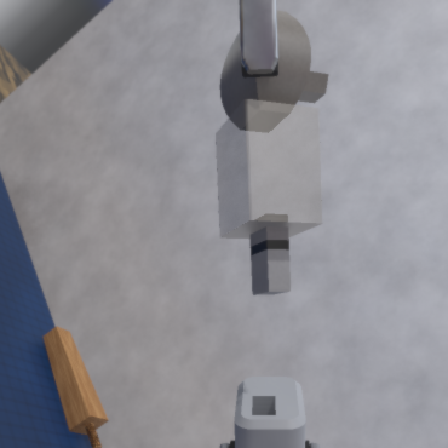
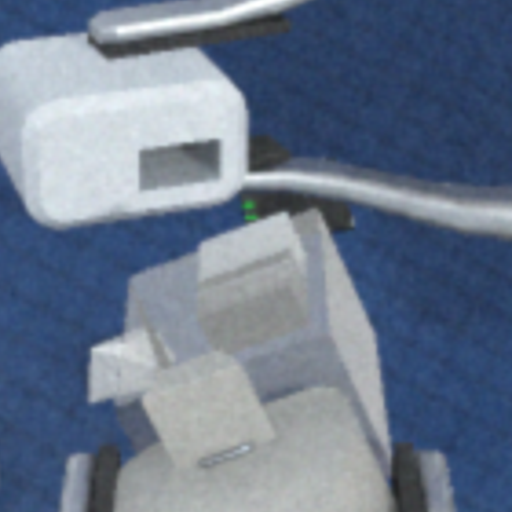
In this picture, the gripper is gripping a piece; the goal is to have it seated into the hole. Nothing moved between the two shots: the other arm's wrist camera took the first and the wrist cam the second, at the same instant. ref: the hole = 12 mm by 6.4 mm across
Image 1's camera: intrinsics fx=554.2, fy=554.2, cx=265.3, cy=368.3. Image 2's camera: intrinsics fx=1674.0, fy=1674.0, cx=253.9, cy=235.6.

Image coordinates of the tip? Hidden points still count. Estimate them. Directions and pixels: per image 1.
(271, 293)
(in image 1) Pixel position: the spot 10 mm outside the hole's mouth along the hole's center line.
(263, 371)
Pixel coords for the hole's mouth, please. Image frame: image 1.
(263, 405)
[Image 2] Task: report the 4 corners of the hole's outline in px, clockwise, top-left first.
(138, 149), (220, 138), (221, 179), (139, 191)
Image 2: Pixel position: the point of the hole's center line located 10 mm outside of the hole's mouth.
(201, 192)
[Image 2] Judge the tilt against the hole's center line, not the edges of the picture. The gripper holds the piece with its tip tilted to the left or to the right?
The tip is tilted to the right.
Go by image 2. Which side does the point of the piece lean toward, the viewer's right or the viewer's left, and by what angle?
The viewer's right, 18°
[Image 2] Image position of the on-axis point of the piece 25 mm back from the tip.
(254, 352)
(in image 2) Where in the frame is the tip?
(252, 245)
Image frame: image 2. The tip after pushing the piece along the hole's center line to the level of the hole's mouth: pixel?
(179, 152)
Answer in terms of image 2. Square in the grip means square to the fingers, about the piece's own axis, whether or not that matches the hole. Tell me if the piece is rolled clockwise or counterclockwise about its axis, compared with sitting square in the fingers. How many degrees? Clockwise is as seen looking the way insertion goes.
22 degrees counterclockwise
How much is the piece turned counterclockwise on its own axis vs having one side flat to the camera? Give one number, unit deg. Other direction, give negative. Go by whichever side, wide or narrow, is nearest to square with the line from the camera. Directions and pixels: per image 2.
+22
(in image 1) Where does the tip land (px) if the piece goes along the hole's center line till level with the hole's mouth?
(270, 404)
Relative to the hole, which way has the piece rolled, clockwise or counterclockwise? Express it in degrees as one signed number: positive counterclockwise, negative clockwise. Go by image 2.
+22
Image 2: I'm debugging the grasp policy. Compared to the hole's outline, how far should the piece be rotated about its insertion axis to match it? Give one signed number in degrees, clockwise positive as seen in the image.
22°
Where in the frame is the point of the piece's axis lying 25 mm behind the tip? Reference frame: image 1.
(267, 192)
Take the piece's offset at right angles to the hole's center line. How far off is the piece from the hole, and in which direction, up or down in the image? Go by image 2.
1.8 mm up
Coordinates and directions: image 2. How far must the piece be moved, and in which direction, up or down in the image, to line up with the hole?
1.8 mm down
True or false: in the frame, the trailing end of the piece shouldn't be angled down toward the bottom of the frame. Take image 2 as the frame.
True
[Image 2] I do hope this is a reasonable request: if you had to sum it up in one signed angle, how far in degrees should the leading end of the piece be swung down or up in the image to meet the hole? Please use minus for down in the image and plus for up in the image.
-2°
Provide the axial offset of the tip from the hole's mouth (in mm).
31.3
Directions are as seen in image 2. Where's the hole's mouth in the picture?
(180, 164)
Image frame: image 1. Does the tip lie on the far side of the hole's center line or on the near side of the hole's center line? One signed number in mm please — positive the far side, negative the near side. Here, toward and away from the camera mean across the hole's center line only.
+0.1
